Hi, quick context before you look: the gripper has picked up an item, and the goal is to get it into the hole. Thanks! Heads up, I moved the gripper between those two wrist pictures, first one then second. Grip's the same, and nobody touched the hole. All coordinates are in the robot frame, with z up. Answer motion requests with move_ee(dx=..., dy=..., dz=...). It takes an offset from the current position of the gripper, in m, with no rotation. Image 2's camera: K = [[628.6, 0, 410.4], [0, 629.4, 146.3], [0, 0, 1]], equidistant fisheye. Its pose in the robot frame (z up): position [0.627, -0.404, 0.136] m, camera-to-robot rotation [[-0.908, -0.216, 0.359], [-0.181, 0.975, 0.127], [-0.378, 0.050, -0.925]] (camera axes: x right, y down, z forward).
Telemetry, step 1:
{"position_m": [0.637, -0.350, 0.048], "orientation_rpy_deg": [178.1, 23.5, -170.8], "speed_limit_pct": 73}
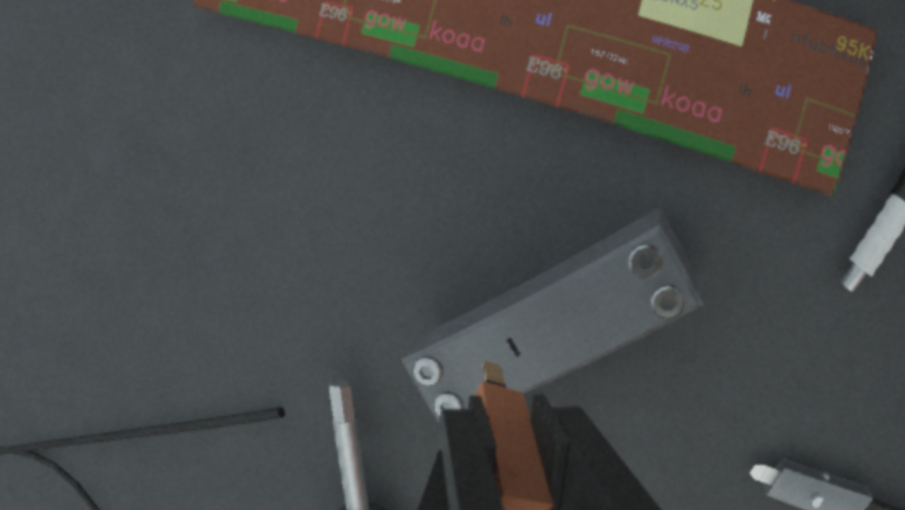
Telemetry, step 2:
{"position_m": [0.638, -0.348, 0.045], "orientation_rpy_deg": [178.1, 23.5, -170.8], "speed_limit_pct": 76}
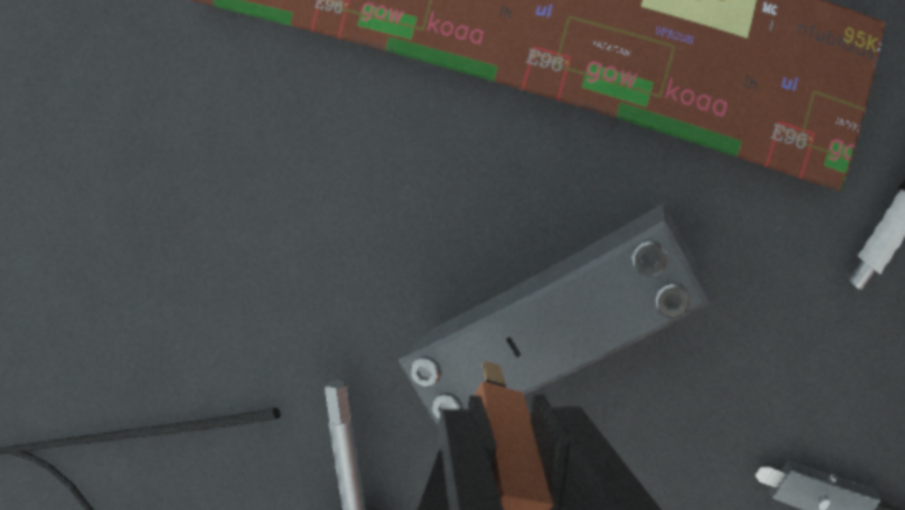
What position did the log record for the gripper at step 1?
[0.637, -0.350, 0.048]
